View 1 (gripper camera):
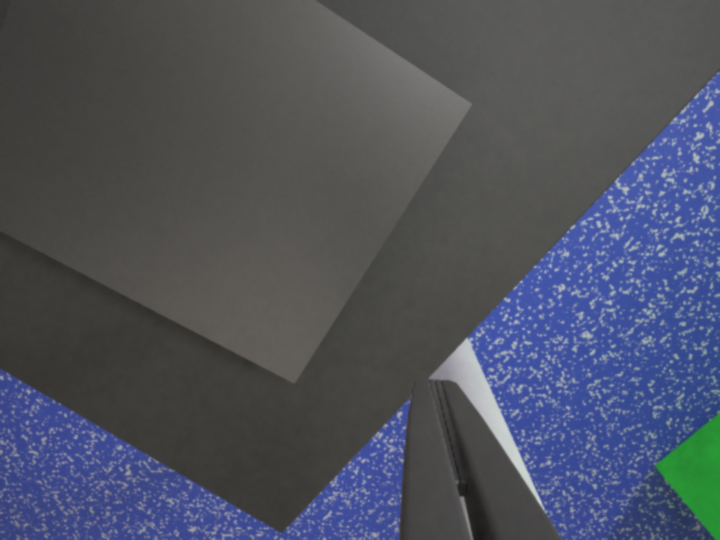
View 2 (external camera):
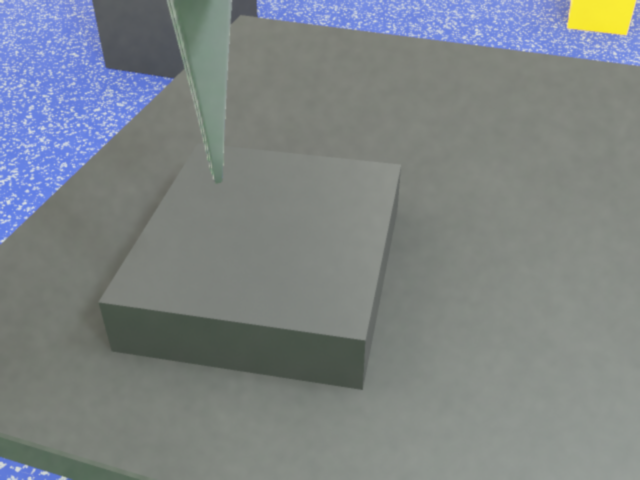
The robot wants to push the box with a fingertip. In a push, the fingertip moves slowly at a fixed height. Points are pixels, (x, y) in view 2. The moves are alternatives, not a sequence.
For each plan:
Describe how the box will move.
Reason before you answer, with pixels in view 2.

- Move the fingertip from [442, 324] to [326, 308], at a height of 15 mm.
Center of mass: [269, 249]
Looking along the push, its line passes 46 mm left of the center of mass.
Pushing on the left turns it clockwise.
Answer: It slides, and turns clockwise by about 10° (seen from above).

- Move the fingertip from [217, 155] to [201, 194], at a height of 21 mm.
Center of mass: [269, 249]
Looking along the push, its line passes 73 mm right of the center of mass.
Pushing on the right turns it counterclockwise.
Answer: It slides, and turns counterclockwise by about 10° (seen from above).

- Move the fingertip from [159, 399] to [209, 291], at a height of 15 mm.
Center of mass: [269, 249]
Looking along the push, its line passes 36 mm left of the center of mass.
Pushing on the left turns it clockwise.
Answer: It slides, and turns clockwise by about 10° (seen from above).
